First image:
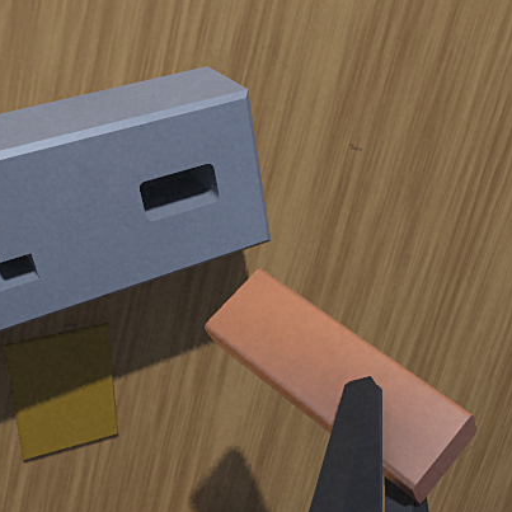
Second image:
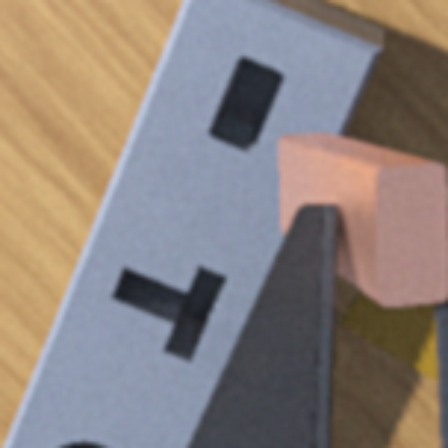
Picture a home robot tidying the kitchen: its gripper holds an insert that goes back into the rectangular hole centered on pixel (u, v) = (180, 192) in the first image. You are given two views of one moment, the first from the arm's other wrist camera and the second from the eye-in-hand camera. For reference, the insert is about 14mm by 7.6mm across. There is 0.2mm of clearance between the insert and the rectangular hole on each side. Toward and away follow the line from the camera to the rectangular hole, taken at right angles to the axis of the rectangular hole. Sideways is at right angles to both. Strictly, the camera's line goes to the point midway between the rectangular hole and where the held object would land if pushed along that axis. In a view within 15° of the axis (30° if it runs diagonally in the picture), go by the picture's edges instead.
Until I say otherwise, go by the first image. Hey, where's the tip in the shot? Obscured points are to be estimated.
(239, 307)

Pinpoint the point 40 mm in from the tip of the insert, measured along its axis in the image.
(421, 441)

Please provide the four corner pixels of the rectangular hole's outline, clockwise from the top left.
(138, 183), (213, 162), (220, 200), (147, 223)

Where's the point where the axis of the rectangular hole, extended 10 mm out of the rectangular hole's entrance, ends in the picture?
(200, 211)

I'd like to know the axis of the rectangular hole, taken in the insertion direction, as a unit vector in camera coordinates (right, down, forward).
[-0.53, -0.41, 0.74]

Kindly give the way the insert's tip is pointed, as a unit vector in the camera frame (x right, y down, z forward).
[-0.75, -0.48, 0.46]

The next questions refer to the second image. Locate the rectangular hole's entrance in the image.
(246, 104)

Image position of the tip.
(306, 184)

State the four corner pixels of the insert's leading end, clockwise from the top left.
(278, 134), (331, 131), (334, 232), (281, 237)

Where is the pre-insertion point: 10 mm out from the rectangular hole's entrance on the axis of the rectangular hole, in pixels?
(237, 120)

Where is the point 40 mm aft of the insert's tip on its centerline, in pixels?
(398, 227)

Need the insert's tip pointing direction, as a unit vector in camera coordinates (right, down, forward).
[-0.29, 0.01, 0.96]

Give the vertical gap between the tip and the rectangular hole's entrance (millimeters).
23.5 mm

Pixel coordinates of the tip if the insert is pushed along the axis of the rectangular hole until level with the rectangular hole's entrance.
(318, 140)

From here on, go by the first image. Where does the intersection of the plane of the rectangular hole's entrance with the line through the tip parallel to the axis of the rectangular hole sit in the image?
(189, 253)

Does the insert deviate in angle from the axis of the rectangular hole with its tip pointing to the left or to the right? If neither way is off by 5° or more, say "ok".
left

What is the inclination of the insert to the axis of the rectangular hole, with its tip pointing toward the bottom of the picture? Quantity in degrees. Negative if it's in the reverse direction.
-11

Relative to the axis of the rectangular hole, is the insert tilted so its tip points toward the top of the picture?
yes

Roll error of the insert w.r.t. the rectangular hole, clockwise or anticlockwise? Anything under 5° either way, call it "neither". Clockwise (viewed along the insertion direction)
anticlockwise

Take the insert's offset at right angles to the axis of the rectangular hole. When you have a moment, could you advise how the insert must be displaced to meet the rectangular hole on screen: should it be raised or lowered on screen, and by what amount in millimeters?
Raised, 12.7 mm

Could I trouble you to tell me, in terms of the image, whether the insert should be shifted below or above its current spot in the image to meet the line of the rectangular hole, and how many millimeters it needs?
Above, 12.7 mm

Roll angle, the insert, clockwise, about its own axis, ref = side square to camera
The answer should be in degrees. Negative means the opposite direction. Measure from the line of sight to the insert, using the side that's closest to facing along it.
11
